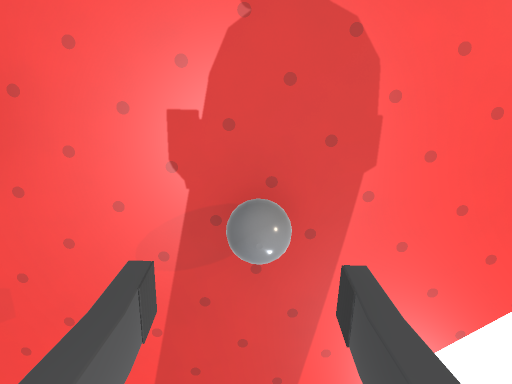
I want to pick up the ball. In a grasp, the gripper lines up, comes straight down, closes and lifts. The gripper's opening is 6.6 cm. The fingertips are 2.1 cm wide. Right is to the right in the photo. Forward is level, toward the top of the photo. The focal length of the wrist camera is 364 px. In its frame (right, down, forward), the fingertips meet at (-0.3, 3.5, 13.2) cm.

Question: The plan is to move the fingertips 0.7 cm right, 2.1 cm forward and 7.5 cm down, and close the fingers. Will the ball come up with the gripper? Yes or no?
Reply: No

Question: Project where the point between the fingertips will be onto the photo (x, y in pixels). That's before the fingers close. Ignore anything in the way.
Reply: (261, 175)

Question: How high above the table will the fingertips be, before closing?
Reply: 2.2 cm
